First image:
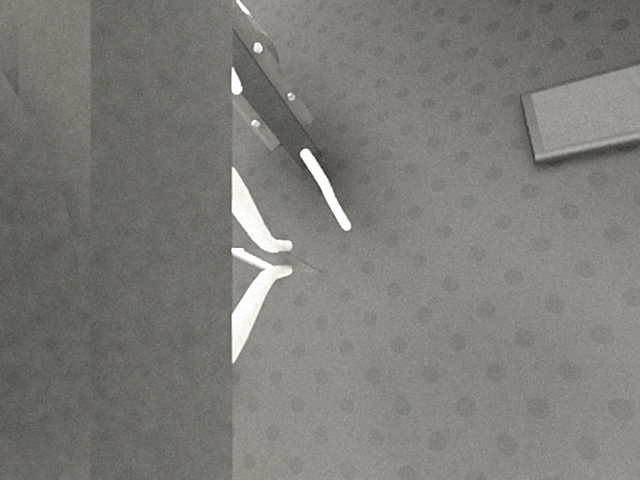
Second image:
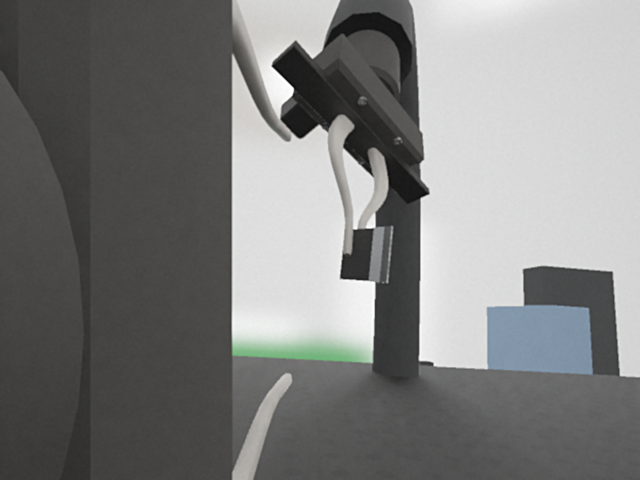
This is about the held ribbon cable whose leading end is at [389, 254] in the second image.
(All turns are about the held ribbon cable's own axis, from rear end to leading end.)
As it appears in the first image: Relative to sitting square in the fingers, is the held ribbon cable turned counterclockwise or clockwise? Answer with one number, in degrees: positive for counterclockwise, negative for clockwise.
-20
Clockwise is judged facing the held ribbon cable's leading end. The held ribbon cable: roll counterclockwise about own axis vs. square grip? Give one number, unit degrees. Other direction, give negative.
20
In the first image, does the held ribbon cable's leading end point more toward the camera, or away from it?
Away
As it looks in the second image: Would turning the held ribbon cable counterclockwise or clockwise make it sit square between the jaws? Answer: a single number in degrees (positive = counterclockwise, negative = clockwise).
-20
